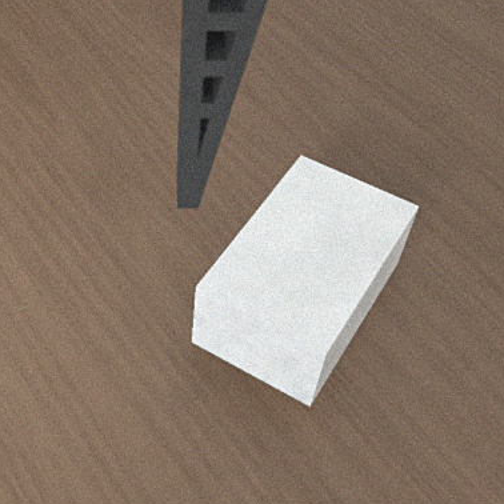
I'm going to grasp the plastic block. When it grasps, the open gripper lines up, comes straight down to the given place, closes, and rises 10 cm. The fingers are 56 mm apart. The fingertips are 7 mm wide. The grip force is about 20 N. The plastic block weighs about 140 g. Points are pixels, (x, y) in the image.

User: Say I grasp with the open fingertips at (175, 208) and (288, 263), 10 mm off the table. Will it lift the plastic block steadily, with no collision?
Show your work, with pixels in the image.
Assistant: Way in: a finger hits the plastic block at (309, 221).
Answer: No.
